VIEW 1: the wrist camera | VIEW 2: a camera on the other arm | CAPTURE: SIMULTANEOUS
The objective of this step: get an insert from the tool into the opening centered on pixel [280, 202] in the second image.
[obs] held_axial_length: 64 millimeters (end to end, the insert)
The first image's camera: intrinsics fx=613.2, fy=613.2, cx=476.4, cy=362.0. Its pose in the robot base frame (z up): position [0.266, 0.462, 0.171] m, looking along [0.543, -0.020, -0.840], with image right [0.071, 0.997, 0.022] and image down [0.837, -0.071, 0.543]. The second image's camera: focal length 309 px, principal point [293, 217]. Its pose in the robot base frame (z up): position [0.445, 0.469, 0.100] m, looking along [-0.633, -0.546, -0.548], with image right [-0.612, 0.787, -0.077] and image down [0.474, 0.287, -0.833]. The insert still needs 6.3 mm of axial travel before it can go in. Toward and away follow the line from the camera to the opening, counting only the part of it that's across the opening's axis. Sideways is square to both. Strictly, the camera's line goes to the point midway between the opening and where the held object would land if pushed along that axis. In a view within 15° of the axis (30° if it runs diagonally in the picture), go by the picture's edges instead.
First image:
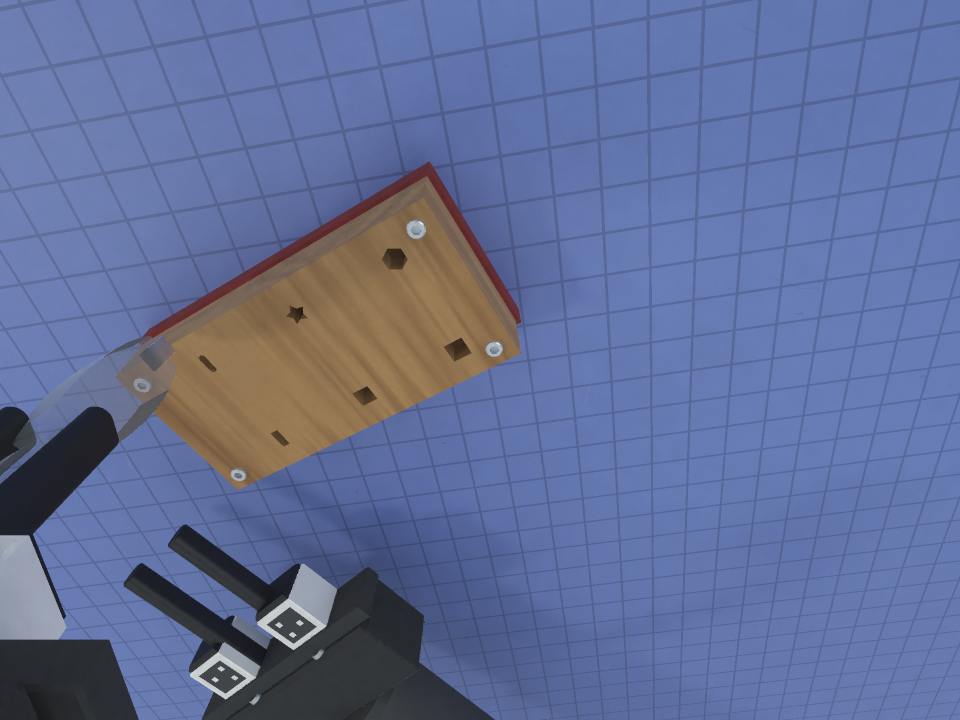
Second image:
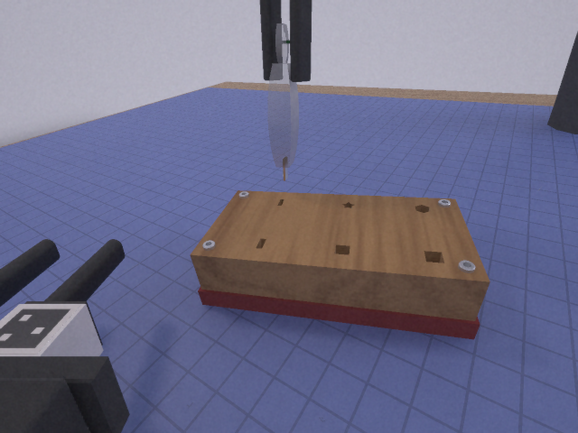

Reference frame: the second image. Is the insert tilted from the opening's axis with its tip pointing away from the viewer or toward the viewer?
Toward

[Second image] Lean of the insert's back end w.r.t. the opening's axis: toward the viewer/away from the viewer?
Away

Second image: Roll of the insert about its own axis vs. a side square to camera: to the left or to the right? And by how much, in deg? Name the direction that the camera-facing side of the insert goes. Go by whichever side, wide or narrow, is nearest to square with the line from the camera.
Unclear from this view: probably between 26.0° left and 15.0° right. I'd look again from closer, or from another side.

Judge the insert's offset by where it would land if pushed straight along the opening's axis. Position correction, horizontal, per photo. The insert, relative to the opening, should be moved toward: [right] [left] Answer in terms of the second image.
Left

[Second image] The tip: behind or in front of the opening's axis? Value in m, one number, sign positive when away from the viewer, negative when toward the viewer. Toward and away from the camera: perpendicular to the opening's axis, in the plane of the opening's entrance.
0.0111

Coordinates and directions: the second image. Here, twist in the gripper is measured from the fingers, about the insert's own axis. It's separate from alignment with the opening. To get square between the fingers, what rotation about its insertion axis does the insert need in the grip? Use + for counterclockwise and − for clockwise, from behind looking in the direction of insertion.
-28.8°

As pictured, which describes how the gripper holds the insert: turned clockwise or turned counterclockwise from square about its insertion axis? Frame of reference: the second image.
It's held turned counterclockwise from square.

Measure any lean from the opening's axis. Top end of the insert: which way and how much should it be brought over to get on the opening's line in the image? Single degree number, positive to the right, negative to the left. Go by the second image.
-4.3°

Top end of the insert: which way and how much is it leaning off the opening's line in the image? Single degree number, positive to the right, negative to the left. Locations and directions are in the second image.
4.3°

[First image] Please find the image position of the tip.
[167, 344]

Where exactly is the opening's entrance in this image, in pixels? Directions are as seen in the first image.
[207, 364]

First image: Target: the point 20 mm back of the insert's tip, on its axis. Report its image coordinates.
[128, 380]

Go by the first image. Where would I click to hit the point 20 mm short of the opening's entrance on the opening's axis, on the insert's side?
[179, 407]

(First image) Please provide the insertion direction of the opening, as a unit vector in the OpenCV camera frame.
[-0.02, -0.54, 0.84]

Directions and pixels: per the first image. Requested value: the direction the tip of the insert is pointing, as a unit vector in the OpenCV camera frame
[0.00, -0.44, 0.90]

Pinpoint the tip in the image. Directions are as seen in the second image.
[285, 179]

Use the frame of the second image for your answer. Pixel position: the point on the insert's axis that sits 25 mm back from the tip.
[284, 126]

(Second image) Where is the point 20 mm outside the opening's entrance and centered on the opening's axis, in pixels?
[276, 162]

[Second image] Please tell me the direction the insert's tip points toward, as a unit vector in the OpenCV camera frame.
[0.01, 0.89, 0.46]

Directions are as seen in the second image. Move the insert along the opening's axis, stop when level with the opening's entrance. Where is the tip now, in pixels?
[286, 190]

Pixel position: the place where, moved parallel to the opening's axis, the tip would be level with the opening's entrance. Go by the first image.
[176, 332]

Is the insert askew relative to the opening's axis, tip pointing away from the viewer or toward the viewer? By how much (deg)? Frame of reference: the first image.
4.6° away

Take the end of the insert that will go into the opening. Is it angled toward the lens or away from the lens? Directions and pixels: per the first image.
Away from the lens
